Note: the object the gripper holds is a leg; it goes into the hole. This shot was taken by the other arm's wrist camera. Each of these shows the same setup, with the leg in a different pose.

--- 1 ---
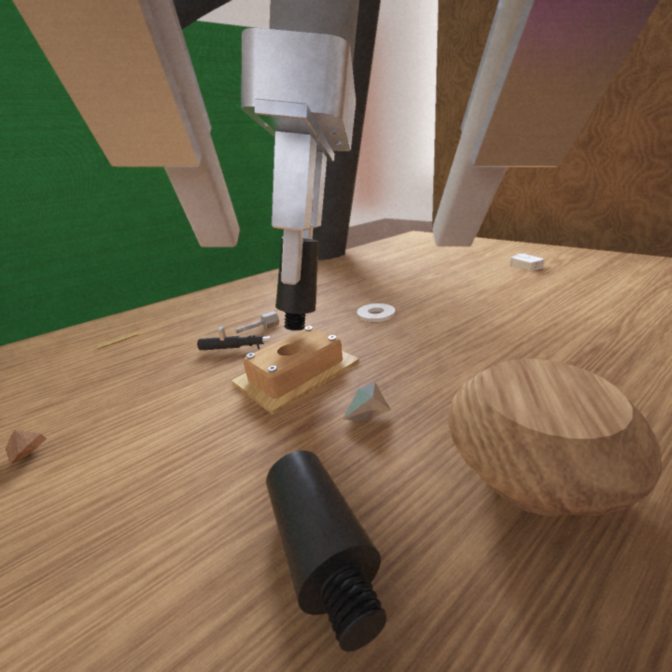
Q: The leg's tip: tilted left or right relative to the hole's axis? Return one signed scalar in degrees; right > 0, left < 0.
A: -13
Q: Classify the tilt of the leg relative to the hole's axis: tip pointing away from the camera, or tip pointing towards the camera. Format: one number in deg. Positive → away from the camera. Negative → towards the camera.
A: -4
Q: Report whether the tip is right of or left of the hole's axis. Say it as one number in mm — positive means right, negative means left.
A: 6.5
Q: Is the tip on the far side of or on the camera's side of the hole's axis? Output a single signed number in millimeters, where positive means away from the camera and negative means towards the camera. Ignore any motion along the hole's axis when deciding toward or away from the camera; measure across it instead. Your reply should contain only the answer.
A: 18.9
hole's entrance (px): [289, 349]
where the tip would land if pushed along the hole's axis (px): [295, 336]
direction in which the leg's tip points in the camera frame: [-0.11, 0.93, 0.34]
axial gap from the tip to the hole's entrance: 7.4 mm

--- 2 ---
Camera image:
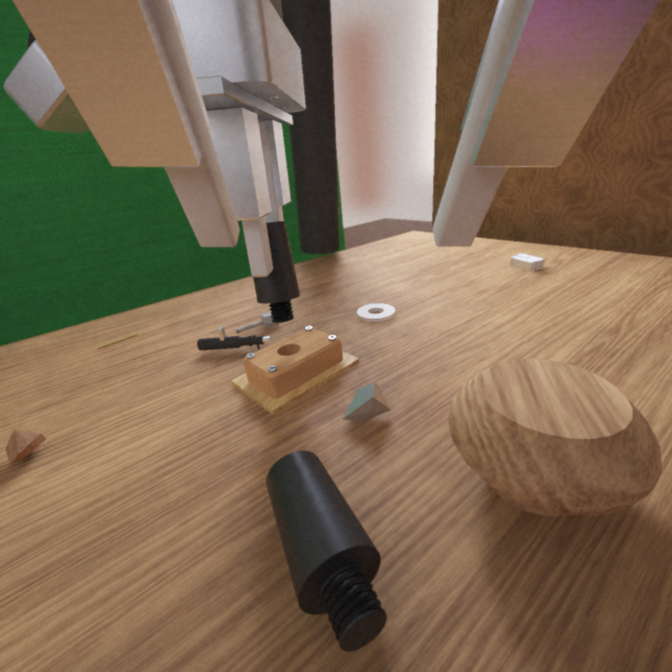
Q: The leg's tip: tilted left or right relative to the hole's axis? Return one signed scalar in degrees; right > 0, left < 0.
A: 0
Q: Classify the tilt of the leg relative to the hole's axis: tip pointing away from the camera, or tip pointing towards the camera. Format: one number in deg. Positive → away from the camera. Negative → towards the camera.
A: -10
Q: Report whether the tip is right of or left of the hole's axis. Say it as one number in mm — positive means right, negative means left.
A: -0.3
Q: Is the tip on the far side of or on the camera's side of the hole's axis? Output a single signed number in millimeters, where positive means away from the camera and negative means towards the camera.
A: 6.2
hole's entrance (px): [289, 349]
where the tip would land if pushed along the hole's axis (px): [287, 345]
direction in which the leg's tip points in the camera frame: [0.13, 0.95, 0.30]
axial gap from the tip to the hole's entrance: 20.3 mm
